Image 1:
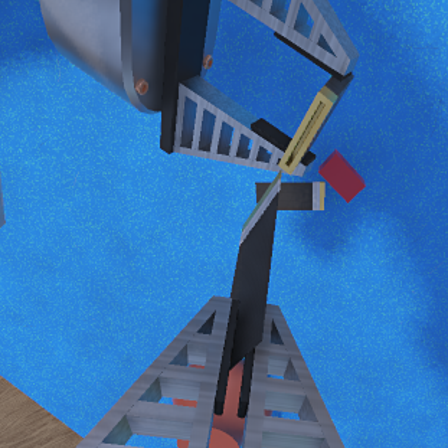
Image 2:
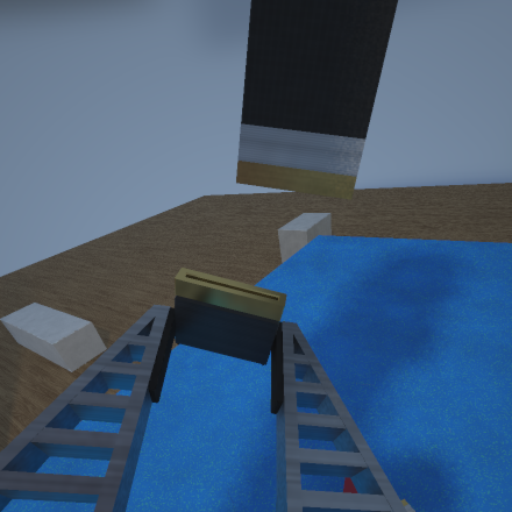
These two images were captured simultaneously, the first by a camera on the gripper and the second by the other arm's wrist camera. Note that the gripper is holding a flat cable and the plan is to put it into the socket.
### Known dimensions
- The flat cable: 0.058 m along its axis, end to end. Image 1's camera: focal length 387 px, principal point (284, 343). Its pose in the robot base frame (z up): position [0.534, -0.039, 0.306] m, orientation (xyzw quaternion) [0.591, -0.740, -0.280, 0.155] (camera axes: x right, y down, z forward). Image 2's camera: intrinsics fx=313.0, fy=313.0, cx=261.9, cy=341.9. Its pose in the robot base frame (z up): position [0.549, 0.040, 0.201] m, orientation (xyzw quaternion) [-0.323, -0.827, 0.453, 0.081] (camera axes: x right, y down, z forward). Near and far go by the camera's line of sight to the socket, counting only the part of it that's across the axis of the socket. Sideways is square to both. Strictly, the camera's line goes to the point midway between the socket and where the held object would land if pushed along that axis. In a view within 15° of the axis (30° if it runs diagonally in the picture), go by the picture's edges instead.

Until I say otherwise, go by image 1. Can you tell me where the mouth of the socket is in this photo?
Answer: (303, 137)

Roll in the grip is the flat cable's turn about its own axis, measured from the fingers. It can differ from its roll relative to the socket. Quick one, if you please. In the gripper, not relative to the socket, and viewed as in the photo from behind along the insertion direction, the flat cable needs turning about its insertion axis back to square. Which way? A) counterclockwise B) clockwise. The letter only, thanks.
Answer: A

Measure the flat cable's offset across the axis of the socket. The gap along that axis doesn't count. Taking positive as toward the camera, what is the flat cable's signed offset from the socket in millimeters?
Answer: -9 mm

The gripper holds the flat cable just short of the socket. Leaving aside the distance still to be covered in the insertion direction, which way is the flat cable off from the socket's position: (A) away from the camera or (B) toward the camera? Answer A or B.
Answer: A

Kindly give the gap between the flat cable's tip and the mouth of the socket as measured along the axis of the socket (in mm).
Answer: 26 mm

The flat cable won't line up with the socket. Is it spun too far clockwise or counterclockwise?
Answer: It's spun 5° too far clockwise.

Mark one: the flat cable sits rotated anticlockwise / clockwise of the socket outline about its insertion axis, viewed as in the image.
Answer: clockwise

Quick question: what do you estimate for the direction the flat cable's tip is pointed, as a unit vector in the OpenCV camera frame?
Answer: [0.06, -0.83, 0.56]

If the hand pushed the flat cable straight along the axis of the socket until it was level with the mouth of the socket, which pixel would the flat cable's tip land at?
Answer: (291, 159)

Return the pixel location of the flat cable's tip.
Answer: (261, 199)

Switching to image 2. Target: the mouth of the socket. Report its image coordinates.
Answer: (232, 286)

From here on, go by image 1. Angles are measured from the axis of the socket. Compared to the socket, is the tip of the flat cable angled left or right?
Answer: Left.

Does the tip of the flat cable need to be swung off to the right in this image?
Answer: Yes.

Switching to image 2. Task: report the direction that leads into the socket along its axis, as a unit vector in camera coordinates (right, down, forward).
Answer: [-0.19, 0.69, 0.69]

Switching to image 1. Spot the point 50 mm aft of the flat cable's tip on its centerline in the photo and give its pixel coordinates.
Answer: (240, 334)

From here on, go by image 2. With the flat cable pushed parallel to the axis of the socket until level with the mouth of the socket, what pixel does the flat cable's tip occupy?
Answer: (266, 294)

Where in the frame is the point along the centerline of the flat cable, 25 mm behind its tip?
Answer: (319, 22)

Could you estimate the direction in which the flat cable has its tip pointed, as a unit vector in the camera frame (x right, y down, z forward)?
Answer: [-0.13, 0.89, 0.44]

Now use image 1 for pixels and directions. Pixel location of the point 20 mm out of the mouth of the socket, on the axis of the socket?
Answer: (279, 167)

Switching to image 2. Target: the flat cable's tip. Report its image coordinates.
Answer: (292, 191)

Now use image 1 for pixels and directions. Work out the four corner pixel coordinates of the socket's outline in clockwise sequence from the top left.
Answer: (320, 102), (324, 105), (288, 167), (285, 164)

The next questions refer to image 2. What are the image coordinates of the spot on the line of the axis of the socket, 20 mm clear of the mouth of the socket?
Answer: (244, 208)

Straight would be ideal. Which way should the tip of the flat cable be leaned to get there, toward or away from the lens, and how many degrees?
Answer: Away from the lens, 18°

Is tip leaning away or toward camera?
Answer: toward
